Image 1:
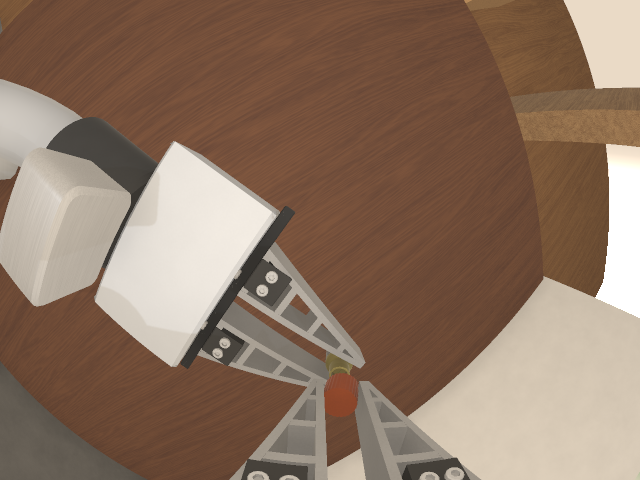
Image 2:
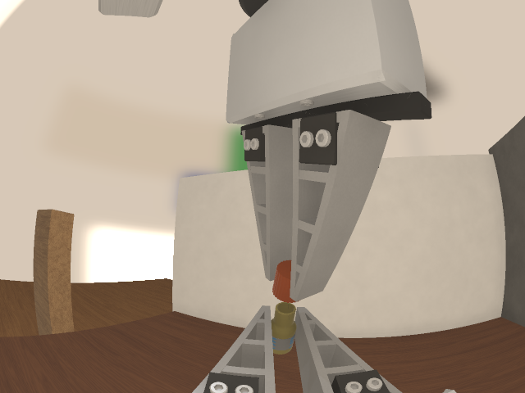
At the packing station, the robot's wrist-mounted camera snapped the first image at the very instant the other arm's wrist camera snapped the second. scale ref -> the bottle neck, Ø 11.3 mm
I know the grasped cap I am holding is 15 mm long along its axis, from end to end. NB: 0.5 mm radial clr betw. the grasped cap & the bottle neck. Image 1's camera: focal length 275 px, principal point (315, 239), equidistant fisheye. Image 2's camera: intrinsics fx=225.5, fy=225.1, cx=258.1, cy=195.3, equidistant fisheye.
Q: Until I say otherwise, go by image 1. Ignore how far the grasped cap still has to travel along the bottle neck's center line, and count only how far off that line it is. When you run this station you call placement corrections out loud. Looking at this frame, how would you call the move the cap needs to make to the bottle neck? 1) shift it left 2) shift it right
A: 1
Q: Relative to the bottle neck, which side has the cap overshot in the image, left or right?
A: Right
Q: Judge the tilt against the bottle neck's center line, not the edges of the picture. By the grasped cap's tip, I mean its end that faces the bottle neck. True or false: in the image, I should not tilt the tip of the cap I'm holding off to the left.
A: False
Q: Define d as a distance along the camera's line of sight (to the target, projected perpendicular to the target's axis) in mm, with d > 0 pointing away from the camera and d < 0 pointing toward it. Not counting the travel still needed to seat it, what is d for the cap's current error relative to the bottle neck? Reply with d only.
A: 1.4
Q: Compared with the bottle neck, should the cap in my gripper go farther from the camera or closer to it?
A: It should go closer to the camera.
